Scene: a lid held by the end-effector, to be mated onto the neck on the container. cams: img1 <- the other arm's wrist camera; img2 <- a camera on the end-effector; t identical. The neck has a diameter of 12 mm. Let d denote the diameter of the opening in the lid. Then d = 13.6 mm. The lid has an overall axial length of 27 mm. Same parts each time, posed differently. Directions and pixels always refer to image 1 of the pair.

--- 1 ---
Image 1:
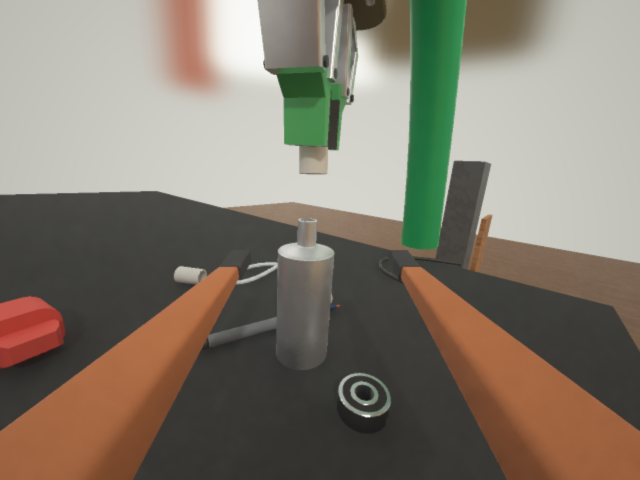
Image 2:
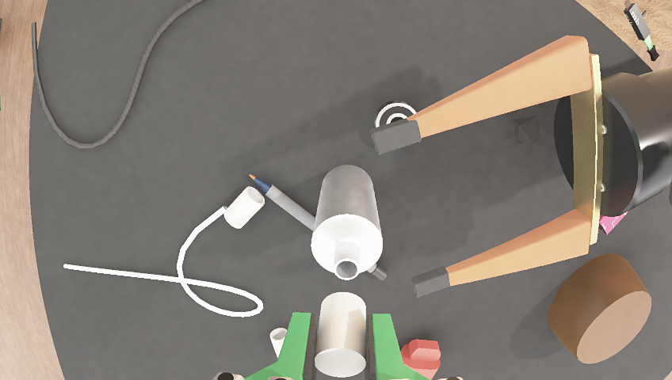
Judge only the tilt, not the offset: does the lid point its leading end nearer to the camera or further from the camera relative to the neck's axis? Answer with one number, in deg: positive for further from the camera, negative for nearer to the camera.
-3
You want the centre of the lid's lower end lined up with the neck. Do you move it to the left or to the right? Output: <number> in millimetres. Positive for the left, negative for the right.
2.0
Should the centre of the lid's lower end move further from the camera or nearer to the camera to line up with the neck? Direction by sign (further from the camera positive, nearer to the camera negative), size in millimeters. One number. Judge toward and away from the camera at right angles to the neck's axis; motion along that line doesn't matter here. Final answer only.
-0.4
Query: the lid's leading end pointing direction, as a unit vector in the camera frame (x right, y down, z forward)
[-0.01, 0.98, 0.22]
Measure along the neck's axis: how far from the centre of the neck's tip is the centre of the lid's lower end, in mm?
28.0 mm

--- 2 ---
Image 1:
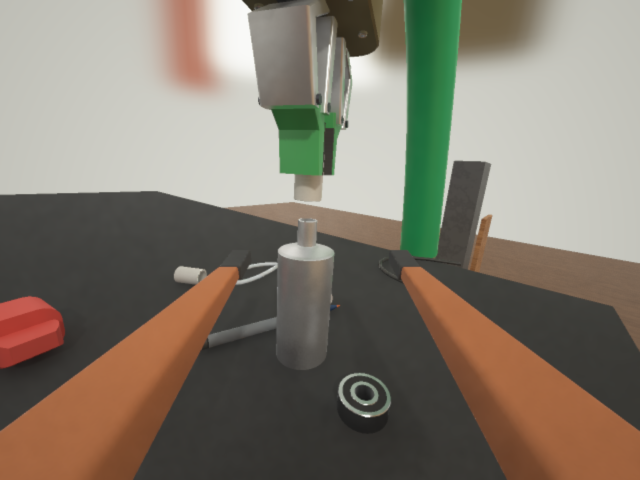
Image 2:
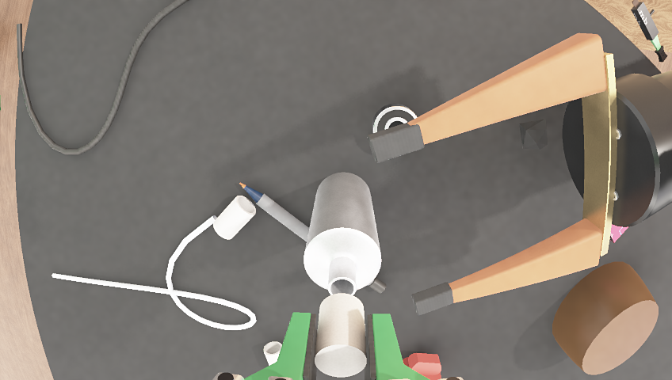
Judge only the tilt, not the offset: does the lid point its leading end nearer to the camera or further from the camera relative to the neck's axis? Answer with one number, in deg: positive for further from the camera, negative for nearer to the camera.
0
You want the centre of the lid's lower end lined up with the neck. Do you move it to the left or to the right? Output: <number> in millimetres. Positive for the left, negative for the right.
-0.7
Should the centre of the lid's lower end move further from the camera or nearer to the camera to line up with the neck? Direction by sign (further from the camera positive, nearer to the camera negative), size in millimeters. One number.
-0.3
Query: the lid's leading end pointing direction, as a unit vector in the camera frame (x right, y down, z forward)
[-0.06, 0.96, 0.26]
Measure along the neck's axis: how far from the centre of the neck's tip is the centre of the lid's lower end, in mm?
12.5 mm

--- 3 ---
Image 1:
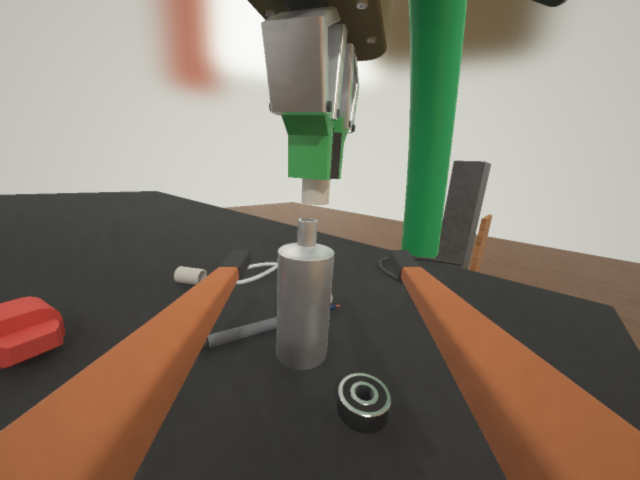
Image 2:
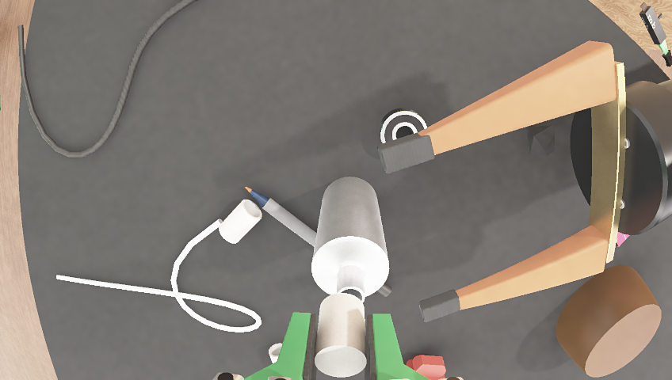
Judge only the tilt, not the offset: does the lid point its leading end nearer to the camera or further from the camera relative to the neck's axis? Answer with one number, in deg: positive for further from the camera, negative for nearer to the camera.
0
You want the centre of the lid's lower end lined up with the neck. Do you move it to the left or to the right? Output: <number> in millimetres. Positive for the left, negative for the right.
3.9
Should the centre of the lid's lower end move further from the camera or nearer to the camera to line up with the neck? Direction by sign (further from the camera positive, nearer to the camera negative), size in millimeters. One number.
-2.2
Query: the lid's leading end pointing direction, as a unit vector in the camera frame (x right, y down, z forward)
[-0.06, 0.96, 0.26]
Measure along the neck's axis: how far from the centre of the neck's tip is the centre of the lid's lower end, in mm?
10.6 mm

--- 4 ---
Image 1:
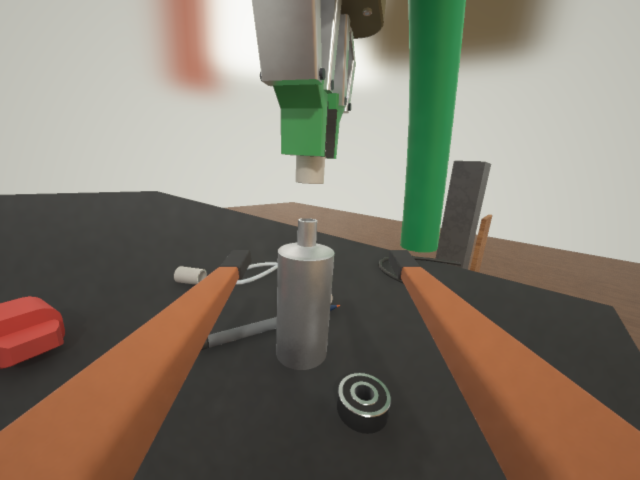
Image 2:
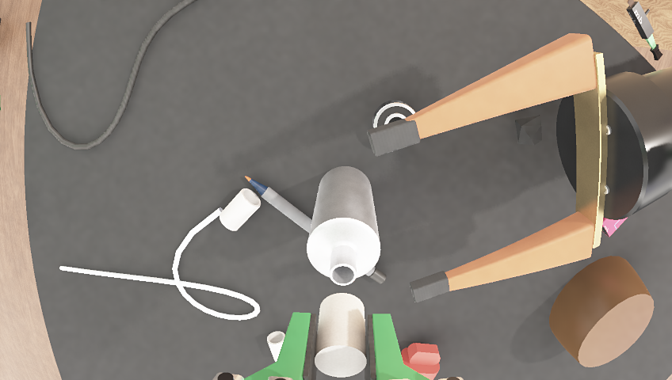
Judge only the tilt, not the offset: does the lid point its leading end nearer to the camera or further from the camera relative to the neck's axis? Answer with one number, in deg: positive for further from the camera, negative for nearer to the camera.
0
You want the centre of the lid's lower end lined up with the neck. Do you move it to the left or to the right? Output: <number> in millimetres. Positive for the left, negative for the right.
0.0
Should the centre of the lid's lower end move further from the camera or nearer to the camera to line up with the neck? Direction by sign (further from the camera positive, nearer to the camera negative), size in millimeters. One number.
0.0
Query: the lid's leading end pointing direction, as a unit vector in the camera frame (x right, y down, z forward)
[-0.06, 0.96, 0.26]
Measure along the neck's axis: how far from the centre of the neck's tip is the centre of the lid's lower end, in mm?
22.6 mm

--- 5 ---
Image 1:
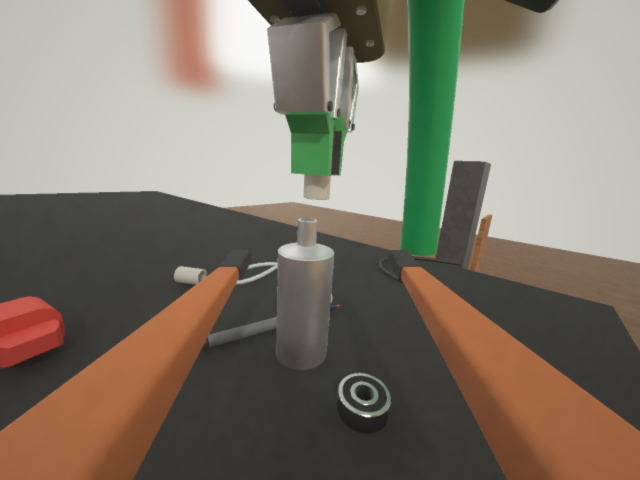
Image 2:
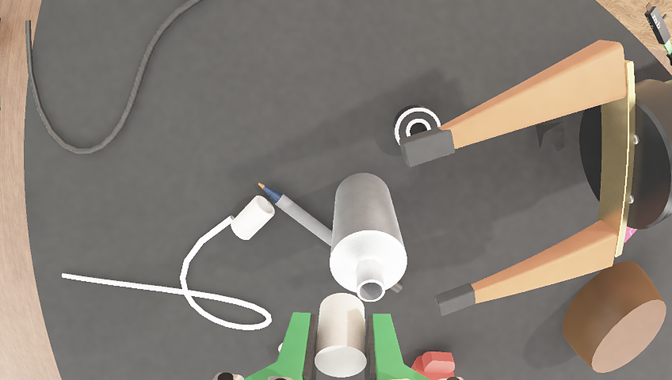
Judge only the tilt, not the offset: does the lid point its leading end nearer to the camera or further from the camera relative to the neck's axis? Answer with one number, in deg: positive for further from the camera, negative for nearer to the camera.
0
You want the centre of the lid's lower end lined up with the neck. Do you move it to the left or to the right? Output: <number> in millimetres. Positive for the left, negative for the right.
4.8
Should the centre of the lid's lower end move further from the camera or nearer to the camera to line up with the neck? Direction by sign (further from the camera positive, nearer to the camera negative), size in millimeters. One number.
-10.9
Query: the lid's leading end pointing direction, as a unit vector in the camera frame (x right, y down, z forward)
[-0.06, 0.96, 0.26]
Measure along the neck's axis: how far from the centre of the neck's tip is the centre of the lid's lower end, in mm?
12.5 mm
